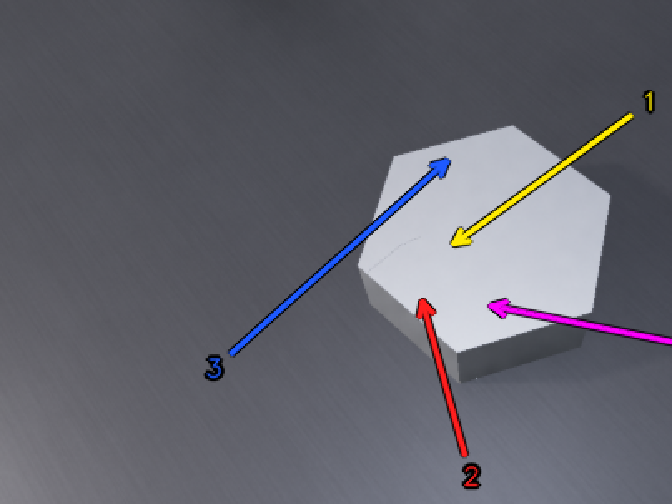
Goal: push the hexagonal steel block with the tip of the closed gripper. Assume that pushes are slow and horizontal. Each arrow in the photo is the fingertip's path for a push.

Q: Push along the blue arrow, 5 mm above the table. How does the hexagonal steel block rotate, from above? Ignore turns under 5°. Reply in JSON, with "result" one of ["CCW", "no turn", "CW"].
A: {"result": "CW"}
